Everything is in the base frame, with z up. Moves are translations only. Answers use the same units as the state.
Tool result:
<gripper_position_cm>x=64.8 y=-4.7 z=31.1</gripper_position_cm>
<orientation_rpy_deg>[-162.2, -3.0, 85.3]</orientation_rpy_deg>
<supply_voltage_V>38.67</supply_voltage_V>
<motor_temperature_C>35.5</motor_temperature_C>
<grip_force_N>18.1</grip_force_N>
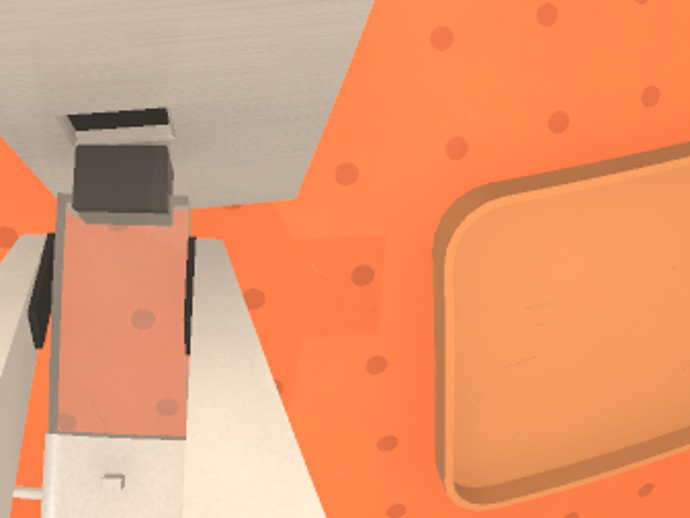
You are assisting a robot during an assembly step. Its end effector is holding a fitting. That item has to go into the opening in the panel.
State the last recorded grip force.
18.1 N
